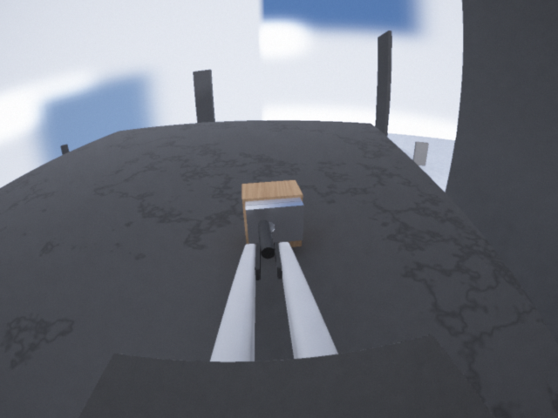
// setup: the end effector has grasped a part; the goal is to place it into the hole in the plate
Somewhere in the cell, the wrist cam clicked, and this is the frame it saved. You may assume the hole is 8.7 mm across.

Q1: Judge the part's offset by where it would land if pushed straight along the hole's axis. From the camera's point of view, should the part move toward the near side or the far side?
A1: Toward the far side.

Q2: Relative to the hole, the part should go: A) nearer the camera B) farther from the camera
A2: B

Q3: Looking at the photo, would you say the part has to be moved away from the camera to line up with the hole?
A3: Yes

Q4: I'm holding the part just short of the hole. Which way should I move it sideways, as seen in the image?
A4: Right.

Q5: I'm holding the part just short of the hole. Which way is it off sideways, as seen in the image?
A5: Left.
